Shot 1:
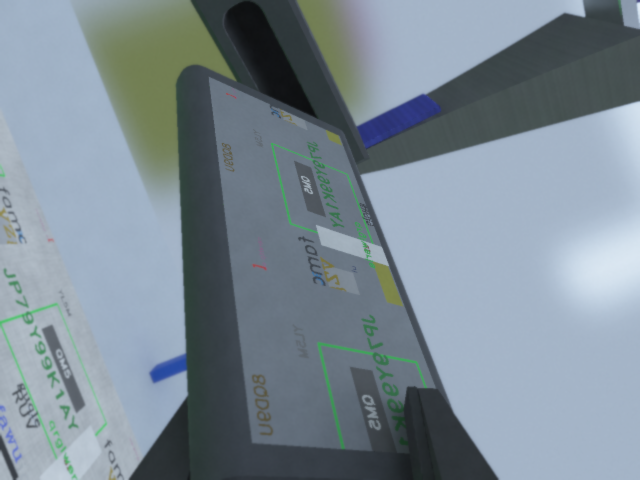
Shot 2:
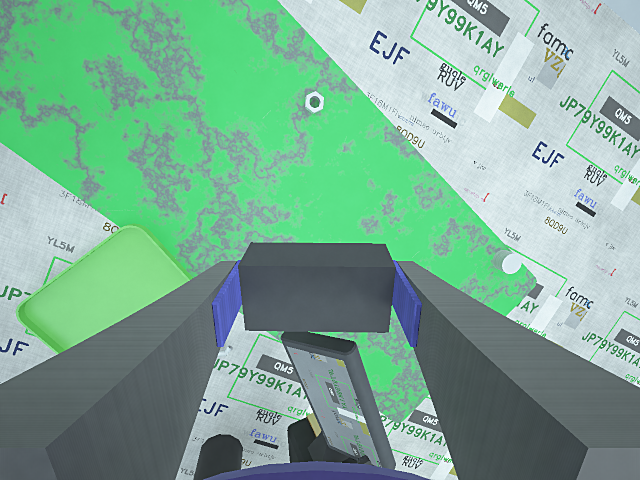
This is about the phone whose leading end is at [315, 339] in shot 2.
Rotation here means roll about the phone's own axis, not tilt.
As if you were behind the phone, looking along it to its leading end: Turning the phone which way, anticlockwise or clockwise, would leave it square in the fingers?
Anticlockwise

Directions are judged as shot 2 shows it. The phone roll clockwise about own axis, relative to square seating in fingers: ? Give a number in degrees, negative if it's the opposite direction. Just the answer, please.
-33

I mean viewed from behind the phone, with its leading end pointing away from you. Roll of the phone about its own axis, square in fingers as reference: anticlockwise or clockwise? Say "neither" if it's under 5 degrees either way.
Clockwise

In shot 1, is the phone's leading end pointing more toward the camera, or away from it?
Away
